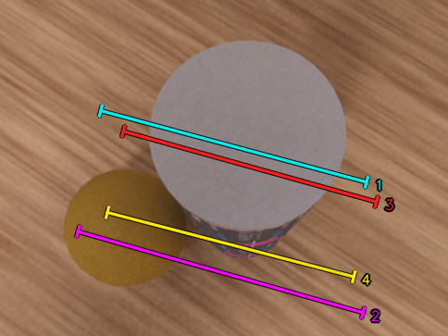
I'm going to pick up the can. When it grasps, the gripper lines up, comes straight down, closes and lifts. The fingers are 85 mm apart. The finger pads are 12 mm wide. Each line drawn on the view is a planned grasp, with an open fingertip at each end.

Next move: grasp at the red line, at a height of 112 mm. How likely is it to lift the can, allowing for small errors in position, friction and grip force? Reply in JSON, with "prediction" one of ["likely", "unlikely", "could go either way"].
{"prediction": "likely"}
